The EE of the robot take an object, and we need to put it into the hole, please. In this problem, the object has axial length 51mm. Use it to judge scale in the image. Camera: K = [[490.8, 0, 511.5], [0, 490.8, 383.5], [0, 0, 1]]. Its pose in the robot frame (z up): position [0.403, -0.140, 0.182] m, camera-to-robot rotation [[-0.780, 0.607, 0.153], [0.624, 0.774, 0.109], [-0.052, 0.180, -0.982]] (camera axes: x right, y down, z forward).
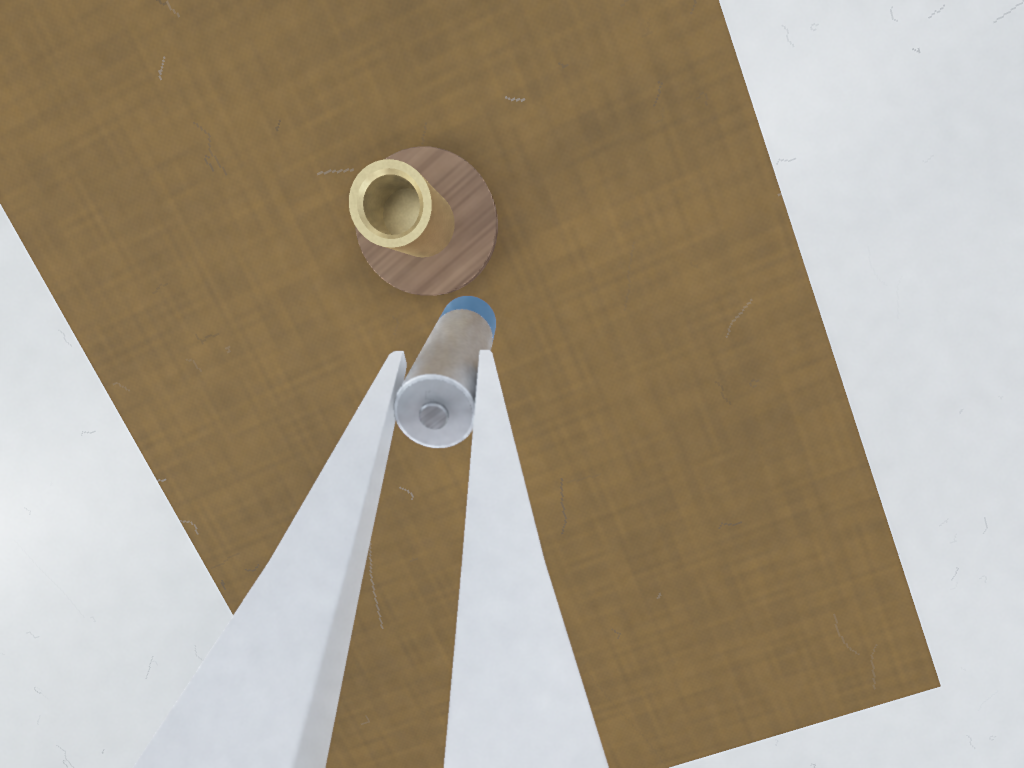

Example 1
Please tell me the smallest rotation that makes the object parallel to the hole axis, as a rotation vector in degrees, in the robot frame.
[12, -9, 0]
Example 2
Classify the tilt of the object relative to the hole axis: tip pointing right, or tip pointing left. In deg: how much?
left, 0.7 degrees
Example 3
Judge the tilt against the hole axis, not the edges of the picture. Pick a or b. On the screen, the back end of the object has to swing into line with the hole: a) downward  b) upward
b
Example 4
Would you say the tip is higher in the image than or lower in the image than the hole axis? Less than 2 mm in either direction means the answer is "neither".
lower
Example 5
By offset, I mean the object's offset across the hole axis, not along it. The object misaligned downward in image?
Yes
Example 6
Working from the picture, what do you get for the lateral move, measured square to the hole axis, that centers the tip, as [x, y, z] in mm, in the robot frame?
[-2.2, -38.2, 0.0]
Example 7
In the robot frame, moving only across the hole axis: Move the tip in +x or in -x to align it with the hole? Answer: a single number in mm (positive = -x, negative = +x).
2.2
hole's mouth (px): [390, 204]
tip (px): [469, 322]
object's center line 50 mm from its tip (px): [434, 413]
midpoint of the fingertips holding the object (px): [442, 357]
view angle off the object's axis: 19.3 degrees
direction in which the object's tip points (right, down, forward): [0.04, -0.43, 0.90]
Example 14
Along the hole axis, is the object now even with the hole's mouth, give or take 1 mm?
no
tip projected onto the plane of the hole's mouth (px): [473, 320]
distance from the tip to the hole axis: 38.3 mm
